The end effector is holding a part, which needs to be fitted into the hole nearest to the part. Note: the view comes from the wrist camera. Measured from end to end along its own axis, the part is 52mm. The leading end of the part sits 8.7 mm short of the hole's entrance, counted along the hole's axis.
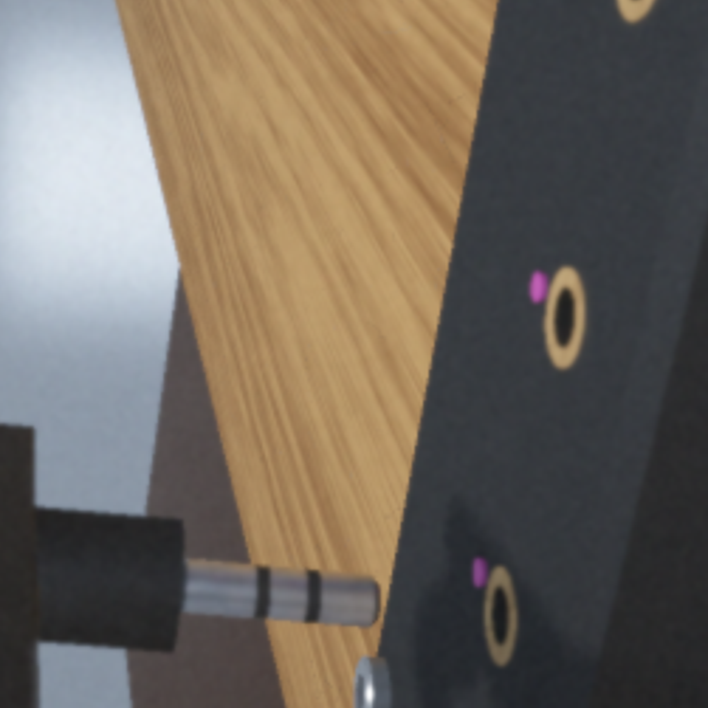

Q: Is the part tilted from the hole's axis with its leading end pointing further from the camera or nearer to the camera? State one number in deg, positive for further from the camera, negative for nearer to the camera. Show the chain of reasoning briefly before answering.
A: If it were straight, the part would be seen about 77° from end-on
It's seen about 77° from end-on
Its rear end leans 77 - 77 = 0°
Answer: 0
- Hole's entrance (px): (500, 615)
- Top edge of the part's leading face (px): (377, 583)
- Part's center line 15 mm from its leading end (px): (162, 583)
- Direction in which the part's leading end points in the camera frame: [0.99, 0.10, 0.04]
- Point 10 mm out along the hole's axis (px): (358, 603)
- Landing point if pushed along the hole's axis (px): (499, 612)
